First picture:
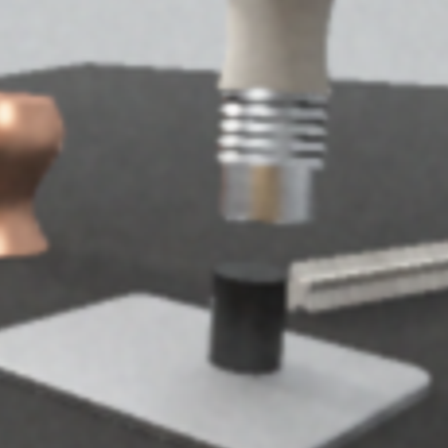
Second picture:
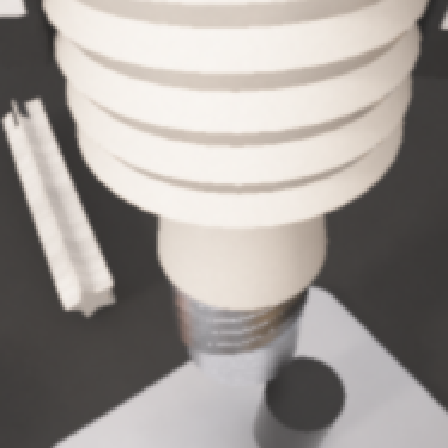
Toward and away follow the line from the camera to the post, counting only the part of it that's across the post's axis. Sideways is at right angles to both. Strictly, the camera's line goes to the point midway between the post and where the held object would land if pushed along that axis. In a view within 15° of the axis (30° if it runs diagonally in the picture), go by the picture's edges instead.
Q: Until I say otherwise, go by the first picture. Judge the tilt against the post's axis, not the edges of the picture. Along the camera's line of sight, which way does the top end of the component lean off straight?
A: Away from the camera

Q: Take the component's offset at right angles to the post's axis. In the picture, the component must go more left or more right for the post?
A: More left

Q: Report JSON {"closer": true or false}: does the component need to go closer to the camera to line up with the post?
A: {"closer": true}

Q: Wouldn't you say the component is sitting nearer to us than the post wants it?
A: No

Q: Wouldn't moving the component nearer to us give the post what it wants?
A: Yes
